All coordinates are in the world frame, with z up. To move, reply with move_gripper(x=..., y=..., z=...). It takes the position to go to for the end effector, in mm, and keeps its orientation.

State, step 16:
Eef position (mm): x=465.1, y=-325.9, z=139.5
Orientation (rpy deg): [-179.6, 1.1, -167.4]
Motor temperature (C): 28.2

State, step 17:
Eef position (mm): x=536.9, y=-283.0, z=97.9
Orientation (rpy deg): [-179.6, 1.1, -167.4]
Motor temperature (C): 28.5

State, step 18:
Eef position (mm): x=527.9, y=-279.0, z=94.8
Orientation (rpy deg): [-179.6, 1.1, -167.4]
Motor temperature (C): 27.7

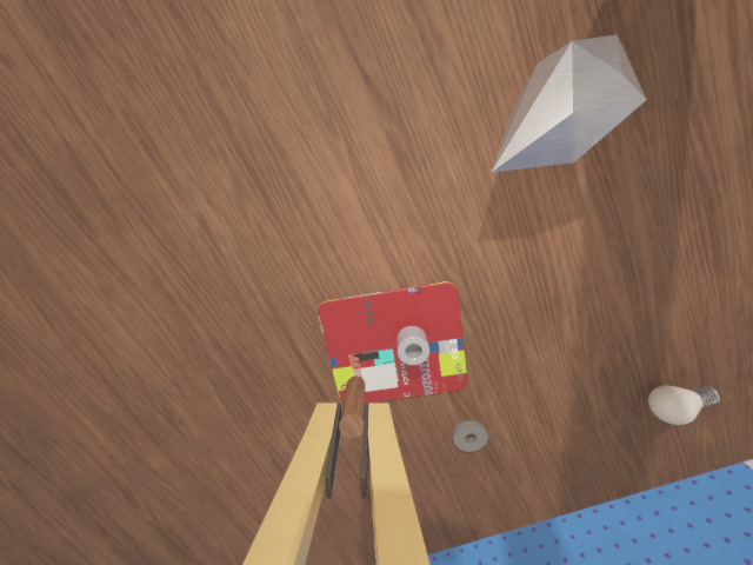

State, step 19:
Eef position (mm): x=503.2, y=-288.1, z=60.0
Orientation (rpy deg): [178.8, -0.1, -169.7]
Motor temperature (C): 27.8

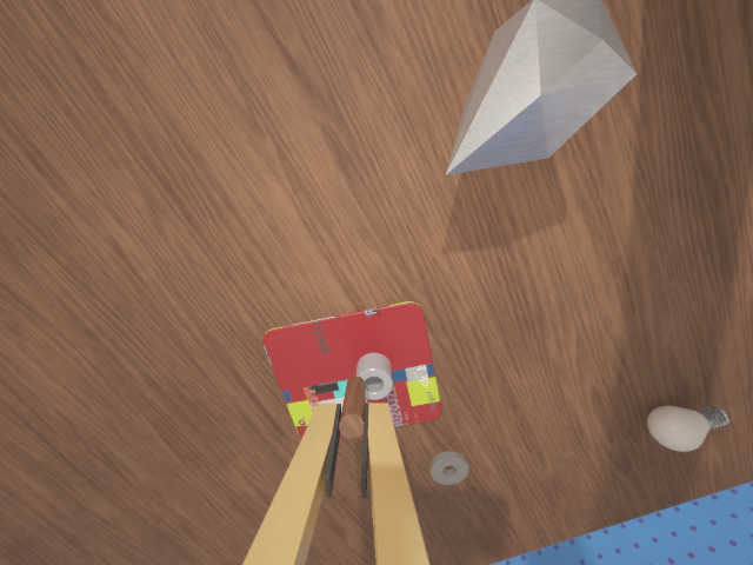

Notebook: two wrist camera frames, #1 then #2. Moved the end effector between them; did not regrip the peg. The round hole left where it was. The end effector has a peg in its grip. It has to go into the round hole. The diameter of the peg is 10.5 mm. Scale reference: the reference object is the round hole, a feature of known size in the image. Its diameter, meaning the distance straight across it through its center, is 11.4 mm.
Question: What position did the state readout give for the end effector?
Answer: x=503.2, y=-288.1, z=60.0
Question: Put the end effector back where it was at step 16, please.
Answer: move_gripper(x=465.1, y=-325.9, z=139.5)
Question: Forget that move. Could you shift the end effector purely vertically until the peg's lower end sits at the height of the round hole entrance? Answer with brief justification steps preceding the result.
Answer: Now at x=503.2, y=-288.1, z=60.0
Move by x=0.0, y=0.0, z=-6.9
x: 503.2 + 0.0 = 503.2
y: -288.1 + 0.0 = -288.1
z: 60.0 - 6.9 = 53.1
So: move_gripper(x=503.2, y=-288.1, z=53.1)
